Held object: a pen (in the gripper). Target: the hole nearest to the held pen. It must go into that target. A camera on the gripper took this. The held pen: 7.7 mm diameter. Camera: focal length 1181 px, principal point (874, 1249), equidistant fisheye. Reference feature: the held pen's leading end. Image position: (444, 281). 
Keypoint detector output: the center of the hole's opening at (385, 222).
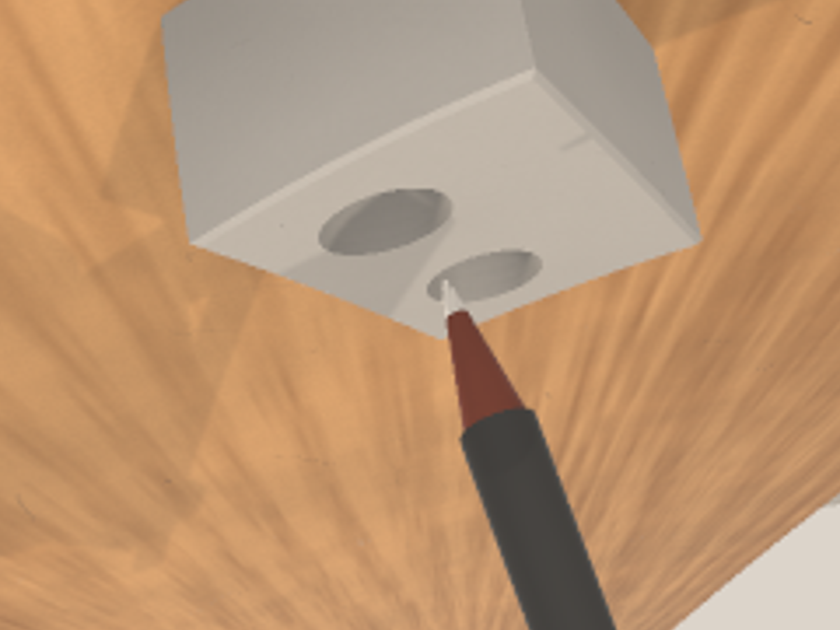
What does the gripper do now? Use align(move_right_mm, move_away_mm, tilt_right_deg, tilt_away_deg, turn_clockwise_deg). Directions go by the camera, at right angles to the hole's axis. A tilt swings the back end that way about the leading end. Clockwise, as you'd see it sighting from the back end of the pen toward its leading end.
align(-4.4, -2.0, -6, 5, 0)
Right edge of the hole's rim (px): (453, 205)
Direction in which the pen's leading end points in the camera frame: [-0.33, -0.87, -0.37]
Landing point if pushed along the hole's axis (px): (431, 219)
